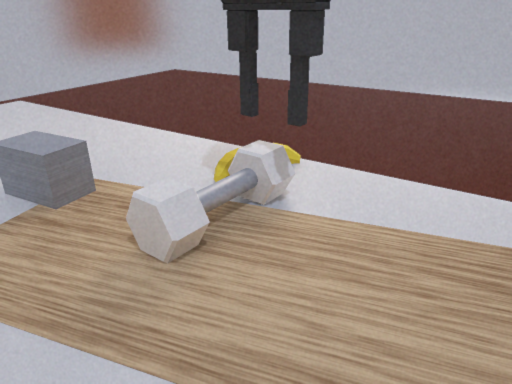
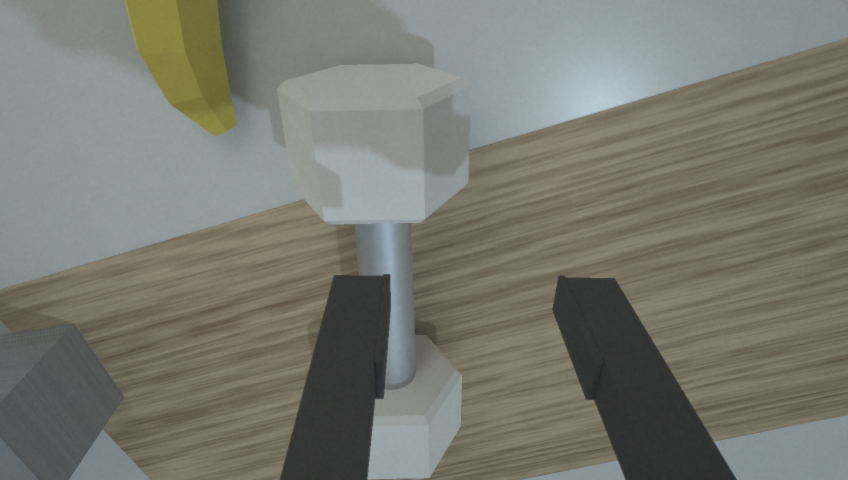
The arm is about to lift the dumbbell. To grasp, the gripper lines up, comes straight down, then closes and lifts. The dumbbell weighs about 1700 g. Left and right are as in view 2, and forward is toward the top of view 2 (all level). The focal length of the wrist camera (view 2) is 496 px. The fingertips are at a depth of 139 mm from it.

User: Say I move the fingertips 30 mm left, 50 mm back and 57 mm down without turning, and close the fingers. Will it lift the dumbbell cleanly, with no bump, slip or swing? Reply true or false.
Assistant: false

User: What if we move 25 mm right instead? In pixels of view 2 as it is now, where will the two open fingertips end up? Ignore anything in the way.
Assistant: [481, 290] and [644, 292]

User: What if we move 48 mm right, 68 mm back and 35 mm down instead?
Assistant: [516, 376] and [628, 377]
